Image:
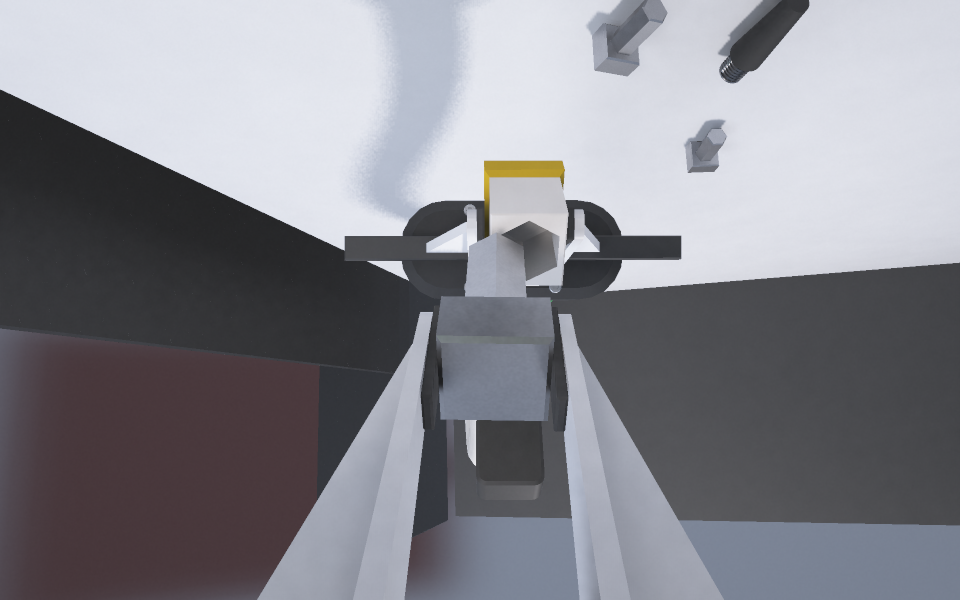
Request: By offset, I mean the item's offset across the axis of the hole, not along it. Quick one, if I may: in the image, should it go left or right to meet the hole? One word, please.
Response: right

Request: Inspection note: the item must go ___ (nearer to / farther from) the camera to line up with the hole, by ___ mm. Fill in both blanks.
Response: Farther from, 0.9 mm
